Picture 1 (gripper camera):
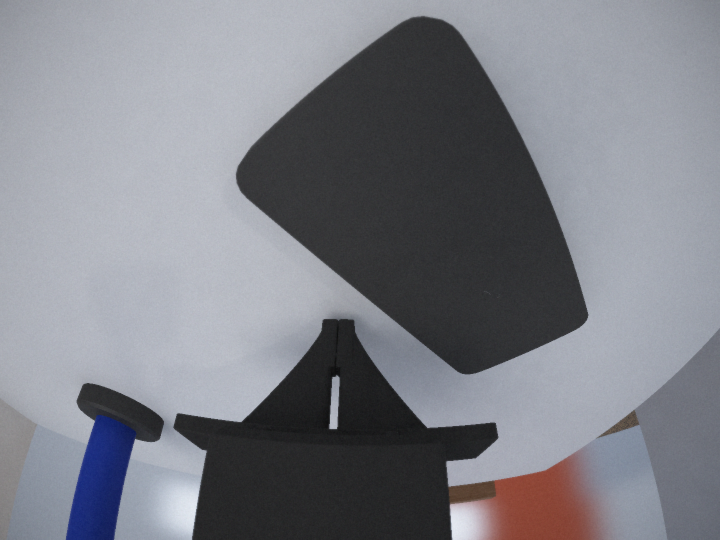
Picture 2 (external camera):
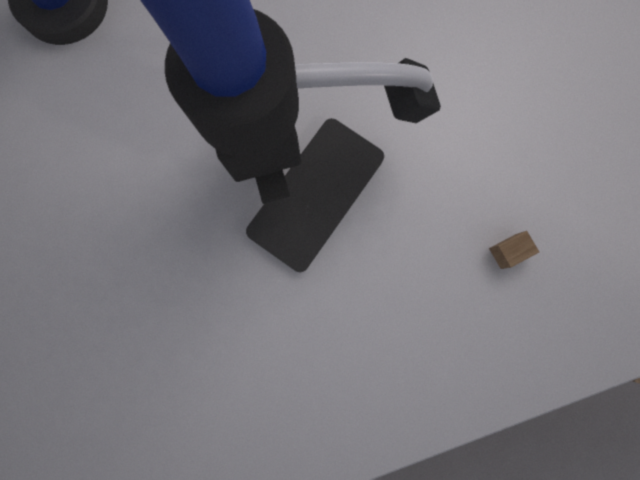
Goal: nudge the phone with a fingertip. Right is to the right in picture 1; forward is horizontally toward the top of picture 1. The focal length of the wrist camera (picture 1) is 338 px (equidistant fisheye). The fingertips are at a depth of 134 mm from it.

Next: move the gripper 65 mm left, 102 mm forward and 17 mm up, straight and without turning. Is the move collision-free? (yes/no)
yes

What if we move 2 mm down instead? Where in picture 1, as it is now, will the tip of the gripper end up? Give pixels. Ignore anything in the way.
(339, 321)
